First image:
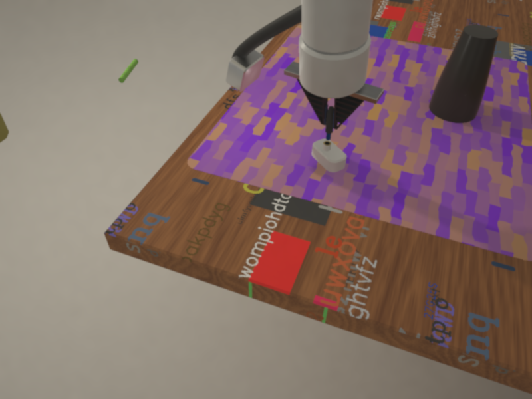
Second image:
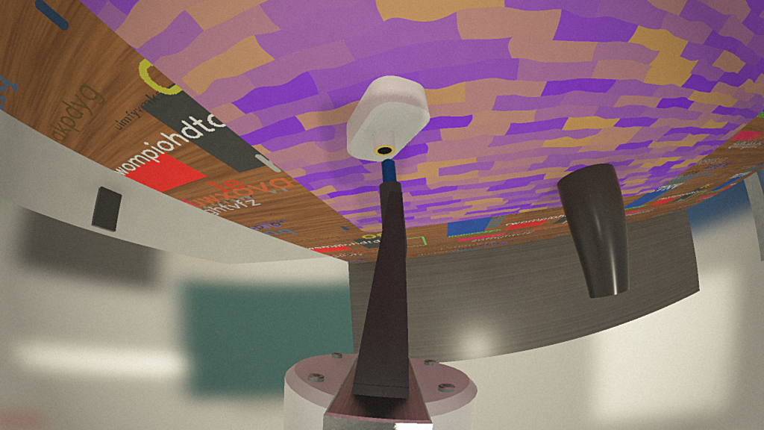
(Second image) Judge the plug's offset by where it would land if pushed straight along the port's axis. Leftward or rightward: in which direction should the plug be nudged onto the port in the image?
Leftward

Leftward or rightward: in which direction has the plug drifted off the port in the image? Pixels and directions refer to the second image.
Rightward

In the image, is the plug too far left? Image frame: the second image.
No
